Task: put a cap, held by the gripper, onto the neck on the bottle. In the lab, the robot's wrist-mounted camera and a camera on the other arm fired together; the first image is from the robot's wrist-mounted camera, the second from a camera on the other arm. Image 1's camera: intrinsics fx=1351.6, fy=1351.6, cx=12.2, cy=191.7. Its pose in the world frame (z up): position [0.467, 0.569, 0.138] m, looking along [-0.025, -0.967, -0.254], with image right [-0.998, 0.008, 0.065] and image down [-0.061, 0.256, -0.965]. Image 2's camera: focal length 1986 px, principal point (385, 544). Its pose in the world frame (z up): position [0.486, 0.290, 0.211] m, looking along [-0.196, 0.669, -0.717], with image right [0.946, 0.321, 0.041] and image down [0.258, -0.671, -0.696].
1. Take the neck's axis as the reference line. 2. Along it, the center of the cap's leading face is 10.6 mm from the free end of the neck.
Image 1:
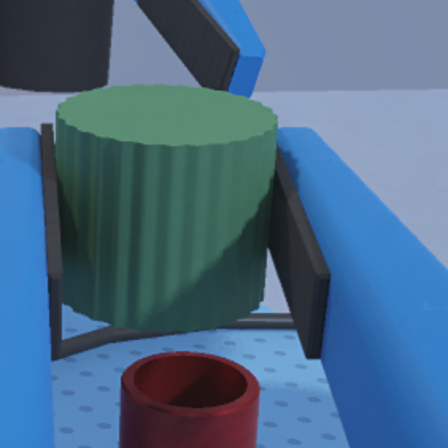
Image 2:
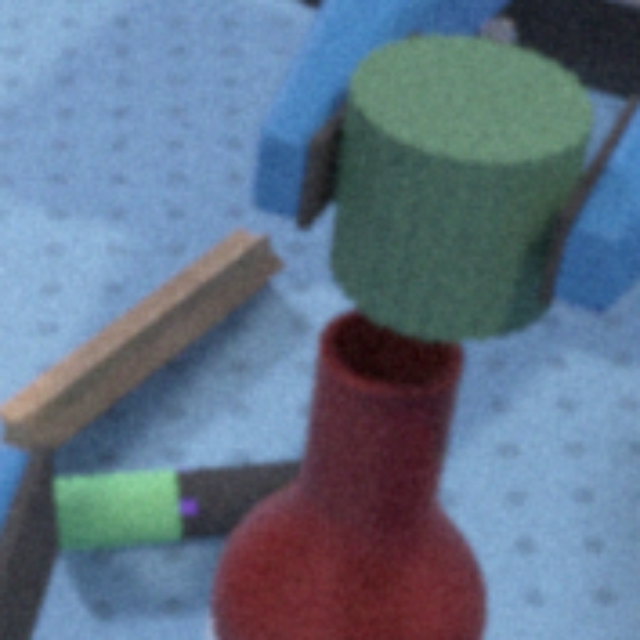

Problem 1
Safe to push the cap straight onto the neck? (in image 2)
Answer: No. Move the cap 3.6 mm left and 1.3 mm away from the camera. Then slide it straight on.
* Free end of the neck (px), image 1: (190, 380)
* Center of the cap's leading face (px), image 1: (157, 287)
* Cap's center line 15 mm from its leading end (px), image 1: (164, 150)
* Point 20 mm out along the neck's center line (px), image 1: (198, 204)
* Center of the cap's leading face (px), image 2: (443, 272)
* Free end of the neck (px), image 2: (392, 347)
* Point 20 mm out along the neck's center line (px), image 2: (420, 174)
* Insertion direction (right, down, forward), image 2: [-0.13, 0.73, 0.67]
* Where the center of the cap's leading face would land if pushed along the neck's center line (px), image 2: (427, 360)
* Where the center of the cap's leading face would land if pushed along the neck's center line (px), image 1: (153, 378)
